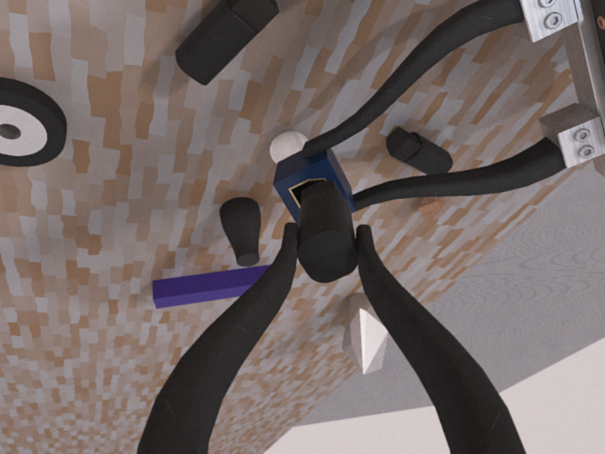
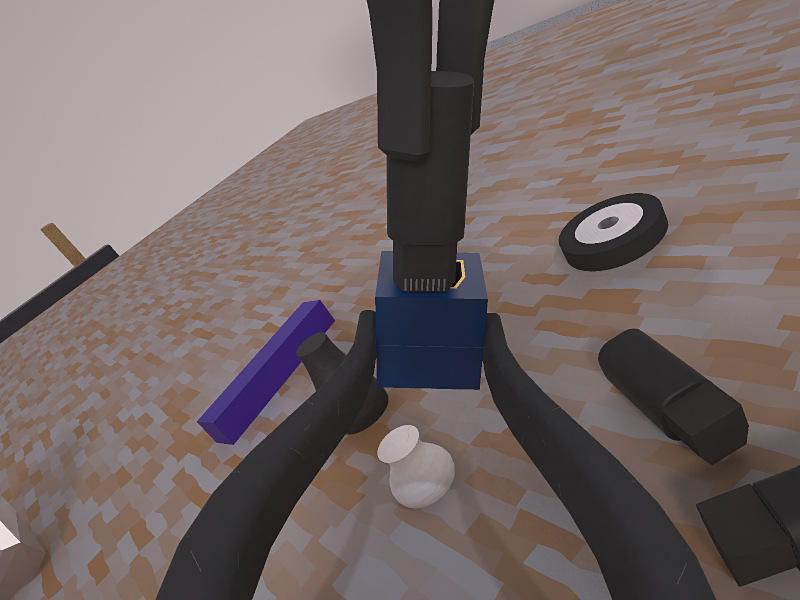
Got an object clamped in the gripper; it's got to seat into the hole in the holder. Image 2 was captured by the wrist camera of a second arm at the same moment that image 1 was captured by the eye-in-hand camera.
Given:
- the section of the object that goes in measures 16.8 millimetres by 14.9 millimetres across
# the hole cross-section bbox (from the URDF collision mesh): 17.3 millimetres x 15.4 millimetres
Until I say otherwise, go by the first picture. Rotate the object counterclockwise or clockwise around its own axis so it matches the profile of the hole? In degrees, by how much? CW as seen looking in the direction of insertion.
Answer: 2° clockwise
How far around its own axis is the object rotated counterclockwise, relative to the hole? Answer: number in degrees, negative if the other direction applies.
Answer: +2
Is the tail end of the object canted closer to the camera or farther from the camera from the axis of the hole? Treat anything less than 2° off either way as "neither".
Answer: neither
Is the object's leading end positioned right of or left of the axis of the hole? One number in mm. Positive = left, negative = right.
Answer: -4.6
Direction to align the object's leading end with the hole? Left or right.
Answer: Left
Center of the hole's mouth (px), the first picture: (314,198)
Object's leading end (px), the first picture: (324,198)
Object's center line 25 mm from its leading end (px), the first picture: (326,223)
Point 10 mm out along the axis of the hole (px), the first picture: (314,207)
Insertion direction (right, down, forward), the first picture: [0.01, -0.47, 0.88]
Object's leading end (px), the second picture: (423,278)
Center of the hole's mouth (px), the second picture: (430,273)
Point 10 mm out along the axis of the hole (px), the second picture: (432,240)
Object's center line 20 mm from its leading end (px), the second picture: (425,209)
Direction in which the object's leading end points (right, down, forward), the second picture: [-0.01, 0.86, 0.51]
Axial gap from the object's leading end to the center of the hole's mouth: 0.5 mm
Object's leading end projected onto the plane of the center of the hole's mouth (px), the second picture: (423,280)
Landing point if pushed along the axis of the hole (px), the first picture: (324,197)
